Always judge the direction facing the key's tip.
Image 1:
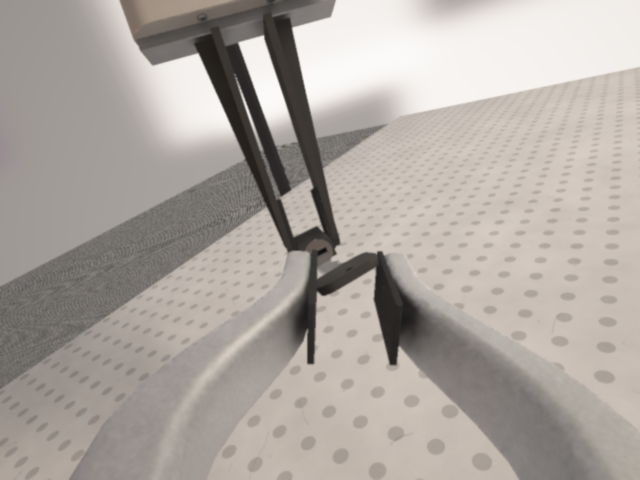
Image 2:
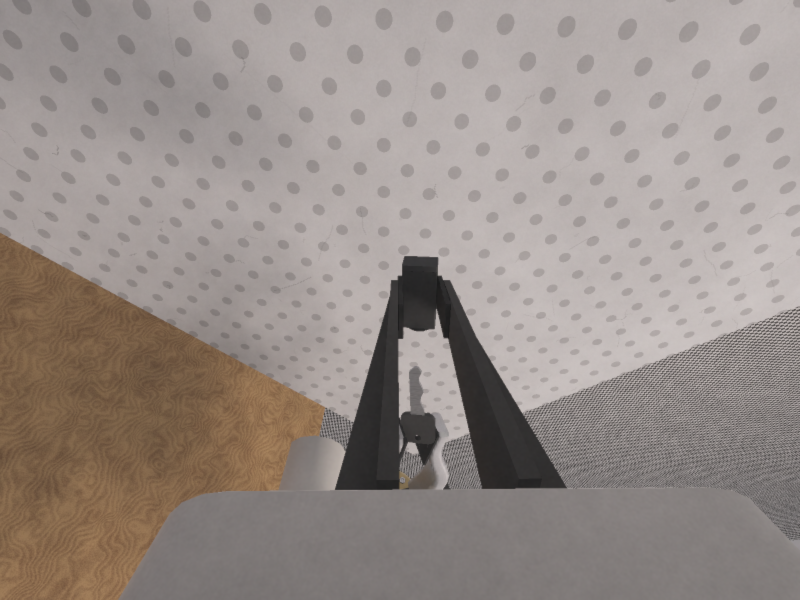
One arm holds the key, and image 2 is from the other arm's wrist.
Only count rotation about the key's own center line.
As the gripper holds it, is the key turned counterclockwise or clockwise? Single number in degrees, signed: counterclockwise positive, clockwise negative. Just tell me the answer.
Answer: -30.8

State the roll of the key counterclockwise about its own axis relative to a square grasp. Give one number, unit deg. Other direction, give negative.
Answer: -30.8
